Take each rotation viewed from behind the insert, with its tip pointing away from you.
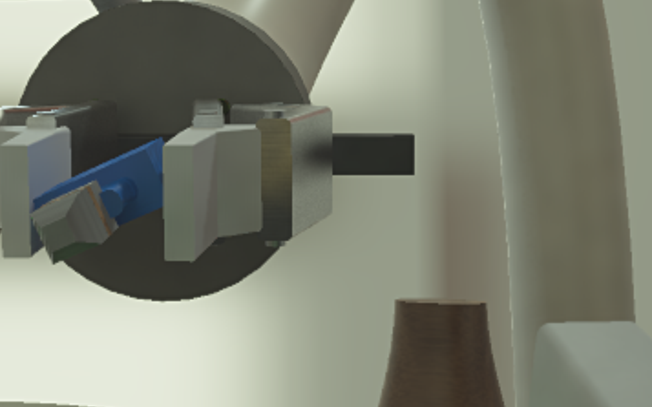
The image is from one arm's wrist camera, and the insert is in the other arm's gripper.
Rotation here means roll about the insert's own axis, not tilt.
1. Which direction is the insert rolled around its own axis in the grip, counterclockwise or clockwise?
Clockwise
